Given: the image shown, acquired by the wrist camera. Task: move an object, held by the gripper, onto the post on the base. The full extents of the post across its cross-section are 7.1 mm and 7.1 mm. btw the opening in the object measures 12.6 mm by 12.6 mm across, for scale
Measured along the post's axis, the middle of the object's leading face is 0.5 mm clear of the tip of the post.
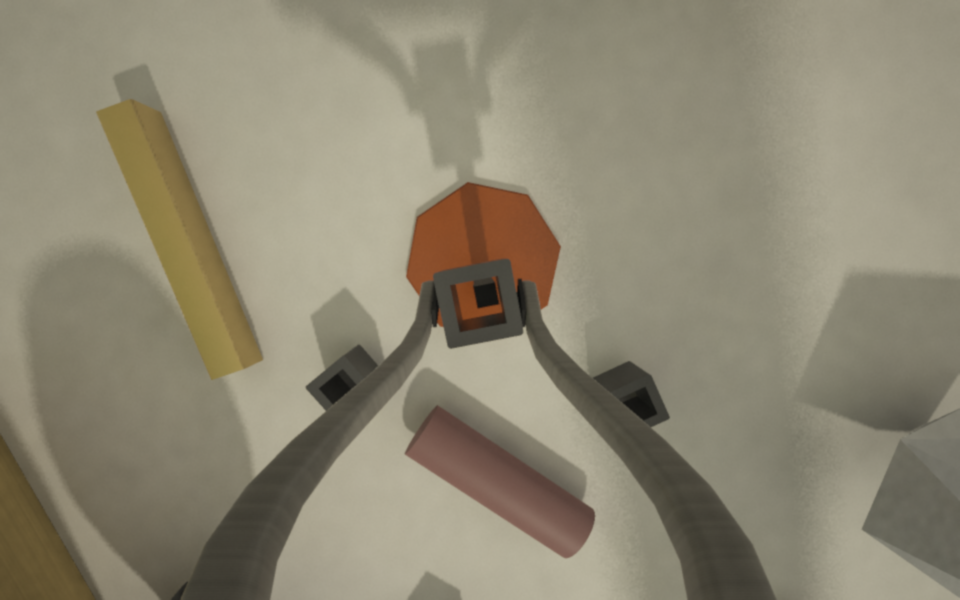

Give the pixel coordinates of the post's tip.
(486, 295)
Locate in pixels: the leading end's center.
(478, 296)
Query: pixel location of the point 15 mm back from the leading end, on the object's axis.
(478, 301)
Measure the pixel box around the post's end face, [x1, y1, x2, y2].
[473, 282, 499, 308]
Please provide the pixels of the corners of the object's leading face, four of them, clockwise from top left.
(440, 270), (504, 257), (516, 321), (453, 334)
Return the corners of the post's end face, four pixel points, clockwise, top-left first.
(473, 286), (495, 282), (499, 304), (477, 308)
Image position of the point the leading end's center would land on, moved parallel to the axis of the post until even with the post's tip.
(478, 296)
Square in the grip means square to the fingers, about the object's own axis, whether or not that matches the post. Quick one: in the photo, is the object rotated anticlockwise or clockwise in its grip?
It's rotated anticlockwise in its grip.
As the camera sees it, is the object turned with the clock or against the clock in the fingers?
against
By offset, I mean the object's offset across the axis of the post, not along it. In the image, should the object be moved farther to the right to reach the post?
Yes
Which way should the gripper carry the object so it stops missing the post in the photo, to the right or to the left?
It should carry it to the right.
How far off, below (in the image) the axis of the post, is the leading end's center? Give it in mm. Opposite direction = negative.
0.2
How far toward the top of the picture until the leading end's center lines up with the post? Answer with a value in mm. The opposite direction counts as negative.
0.2
